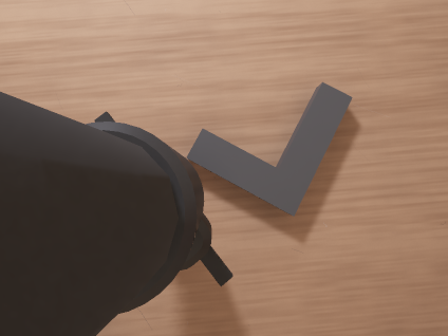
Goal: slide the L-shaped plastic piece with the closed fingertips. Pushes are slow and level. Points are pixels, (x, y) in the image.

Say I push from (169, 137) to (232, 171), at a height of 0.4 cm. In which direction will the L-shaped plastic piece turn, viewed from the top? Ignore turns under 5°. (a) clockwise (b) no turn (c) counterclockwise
c

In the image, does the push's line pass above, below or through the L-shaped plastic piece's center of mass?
Below it

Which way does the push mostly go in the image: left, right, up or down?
right
